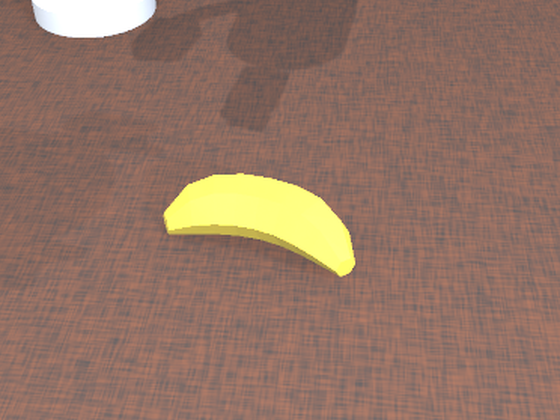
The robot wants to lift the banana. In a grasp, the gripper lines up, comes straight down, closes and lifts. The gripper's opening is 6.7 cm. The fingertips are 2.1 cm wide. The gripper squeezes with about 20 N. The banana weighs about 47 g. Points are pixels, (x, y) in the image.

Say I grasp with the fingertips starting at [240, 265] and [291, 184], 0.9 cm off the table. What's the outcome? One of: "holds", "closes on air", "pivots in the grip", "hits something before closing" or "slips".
holds
